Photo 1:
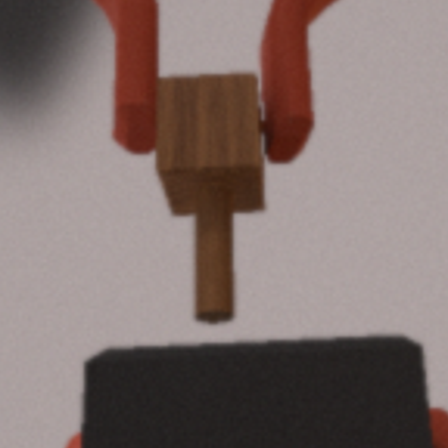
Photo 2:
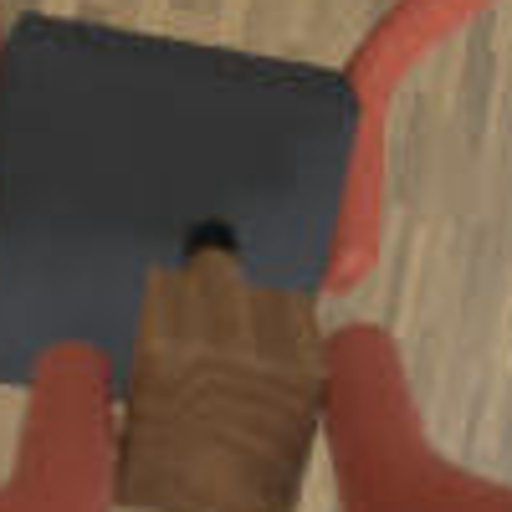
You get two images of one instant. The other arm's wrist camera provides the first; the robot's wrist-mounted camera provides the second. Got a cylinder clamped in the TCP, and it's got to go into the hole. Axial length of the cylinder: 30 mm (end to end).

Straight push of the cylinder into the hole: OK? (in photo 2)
Yes. It's lined up and straight, so push it straight in.
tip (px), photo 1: (214, 317)
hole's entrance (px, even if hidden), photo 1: (215, 377)
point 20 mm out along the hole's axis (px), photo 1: (213, 219)
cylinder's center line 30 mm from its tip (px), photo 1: (212, 100)
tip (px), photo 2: (212, 275)
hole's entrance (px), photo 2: (211, 245)
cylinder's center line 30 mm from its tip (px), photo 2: (220, 442)
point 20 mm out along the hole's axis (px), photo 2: (215, 335)
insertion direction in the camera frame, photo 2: [-0.03, -0.23, 0.97]
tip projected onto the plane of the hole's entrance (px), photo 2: (211, 245)
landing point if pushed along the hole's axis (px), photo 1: (215, 377)
